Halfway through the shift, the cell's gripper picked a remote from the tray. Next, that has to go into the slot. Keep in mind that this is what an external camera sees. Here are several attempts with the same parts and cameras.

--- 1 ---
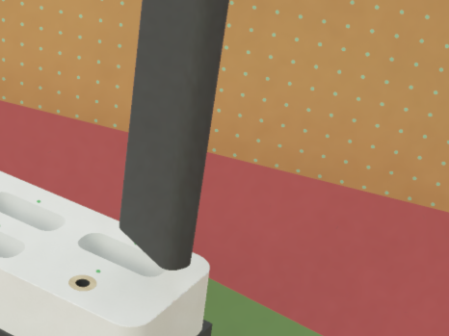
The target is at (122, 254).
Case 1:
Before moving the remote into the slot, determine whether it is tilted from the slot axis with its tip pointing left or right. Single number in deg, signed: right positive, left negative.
-2

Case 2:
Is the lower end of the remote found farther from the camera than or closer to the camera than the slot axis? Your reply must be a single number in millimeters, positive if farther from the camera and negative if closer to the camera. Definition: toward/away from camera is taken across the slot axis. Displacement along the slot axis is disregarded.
-12.9

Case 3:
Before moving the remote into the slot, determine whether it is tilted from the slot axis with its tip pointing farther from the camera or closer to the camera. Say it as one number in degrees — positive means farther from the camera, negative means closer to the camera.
-2

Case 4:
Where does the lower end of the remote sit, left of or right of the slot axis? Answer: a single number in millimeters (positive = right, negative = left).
+12.7

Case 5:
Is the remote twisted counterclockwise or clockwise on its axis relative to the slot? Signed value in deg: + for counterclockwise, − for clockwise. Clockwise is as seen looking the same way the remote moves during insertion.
-25

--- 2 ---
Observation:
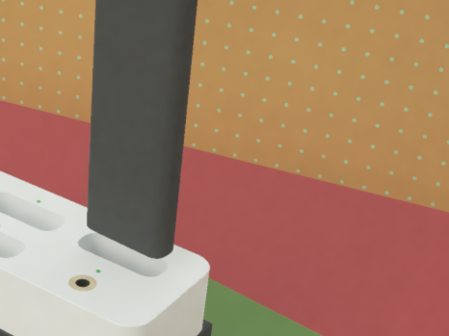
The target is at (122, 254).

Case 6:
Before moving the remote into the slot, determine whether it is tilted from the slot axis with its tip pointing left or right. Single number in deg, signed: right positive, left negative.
0

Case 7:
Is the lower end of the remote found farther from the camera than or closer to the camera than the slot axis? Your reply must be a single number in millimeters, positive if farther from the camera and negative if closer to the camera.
+0.5

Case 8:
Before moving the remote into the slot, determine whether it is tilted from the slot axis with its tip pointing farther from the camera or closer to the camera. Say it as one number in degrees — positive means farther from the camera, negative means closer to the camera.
0

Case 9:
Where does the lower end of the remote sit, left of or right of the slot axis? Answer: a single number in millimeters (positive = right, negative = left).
+2.4

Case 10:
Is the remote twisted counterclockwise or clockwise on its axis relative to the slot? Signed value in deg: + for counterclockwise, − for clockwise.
-3

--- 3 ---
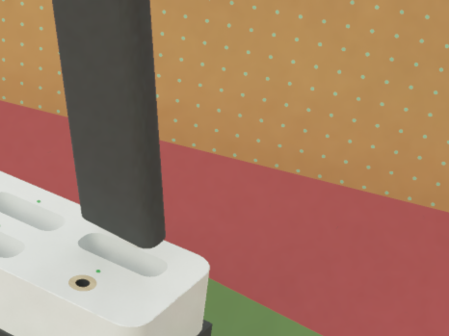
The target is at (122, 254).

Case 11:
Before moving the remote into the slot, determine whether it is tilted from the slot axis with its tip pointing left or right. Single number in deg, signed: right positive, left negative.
+7

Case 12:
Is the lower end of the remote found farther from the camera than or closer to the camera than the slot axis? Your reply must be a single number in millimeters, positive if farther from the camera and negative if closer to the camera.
+2.9

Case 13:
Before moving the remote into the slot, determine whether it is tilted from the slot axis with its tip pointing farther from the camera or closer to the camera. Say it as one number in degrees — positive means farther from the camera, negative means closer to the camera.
+9

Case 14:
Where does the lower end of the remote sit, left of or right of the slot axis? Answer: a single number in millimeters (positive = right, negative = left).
-0.6

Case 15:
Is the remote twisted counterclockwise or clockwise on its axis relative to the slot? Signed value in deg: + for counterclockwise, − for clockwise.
-6

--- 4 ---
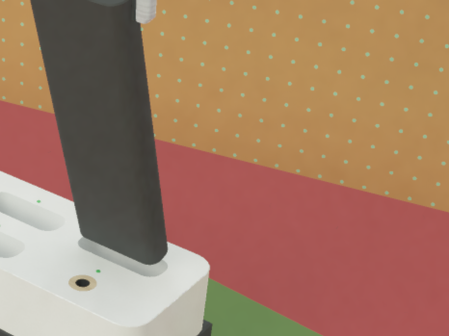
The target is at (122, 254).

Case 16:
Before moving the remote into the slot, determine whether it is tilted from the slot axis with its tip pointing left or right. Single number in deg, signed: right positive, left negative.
+9

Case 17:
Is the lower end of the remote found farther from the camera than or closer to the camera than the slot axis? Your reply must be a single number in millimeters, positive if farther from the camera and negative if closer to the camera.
0.0

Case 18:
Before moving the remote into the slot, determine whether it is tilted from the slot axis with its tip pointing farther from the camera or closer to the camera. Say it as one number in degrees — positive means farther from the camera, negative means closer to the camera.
+15

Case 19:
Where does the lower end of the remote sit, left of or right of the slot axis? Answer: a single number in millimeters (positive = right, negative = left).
+0.1

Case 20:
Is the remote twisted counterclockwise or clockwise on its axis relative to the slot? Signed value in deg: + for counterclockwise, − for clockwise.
0

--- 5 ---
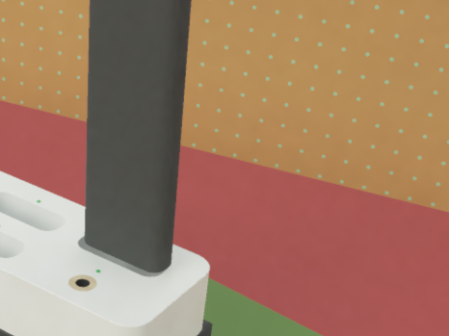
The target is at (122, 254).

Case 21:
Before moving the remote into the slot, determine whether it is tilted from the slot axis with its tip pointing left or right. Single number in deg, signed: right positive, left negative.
+1

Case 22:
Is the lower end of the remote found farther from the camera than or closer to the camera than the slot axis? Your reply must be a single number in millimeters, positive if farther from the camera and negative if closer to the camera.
-1.3

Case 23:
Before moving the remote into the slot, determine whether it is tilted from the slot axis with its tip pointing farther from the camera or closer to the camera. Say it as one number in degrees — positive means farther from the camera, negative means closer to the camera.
-1

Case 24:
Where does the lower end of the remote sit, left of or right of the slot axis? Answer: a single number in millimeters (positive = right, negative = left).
+2.0

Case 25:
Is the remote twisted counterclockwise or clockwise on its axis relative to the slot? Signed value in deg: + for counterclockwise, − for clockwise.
-2

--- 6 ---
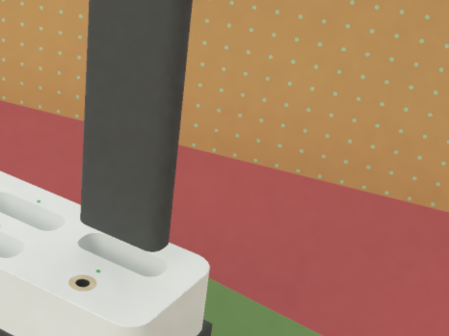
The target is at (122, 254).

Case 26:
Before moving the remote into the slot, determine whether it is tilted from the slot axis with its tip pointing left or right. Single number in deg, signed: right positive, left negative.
0

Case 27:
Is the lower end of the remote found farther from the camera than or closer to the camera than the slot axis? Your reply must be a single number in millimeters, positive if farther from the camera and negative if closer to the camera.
0.0

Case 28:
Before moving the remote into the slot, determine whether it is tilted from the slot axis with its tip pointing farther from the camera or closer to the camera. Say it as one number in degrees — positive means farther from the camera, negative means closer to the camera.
0

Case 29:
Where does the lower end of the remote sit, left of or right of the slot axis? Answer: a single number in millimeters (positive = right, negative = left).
0.0

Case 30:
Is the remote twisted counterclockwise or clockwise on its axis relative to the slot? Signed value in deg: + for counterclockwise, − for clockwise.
0

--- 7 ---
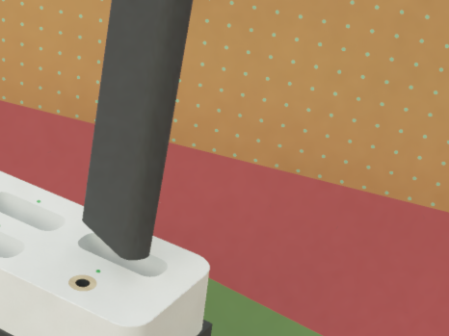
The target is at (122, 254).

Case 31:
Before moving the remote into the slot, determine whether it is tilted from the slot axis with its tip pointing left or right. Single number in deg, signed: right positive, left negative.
-4

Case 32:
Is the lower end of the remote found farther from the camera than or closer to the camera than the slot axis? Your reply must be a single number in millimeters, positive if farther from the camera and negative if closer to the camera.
-1.5

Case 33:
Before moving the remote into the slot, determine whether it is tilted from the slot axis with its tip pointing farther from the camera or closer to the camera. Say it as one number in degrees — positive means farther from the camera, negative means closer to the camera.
-6

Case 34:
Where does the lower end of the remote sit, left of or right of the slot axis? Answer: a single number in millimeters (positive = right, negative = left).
-3.5

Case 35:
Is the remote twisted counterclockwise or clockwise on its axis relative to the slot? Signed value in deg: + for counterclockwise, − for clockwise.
-25
